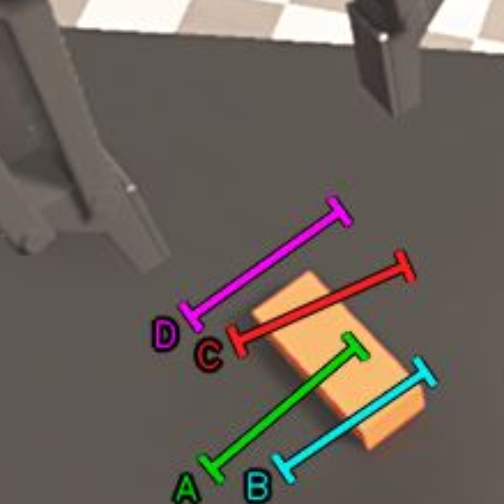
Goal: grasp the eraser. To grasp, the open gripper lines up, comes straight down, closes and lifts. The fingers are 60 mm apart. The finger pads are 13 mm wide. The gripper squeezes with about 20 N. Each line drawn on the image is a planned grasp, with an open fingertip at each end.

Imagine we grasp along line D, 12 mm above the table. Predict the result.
The fingers miss it, and close on air.
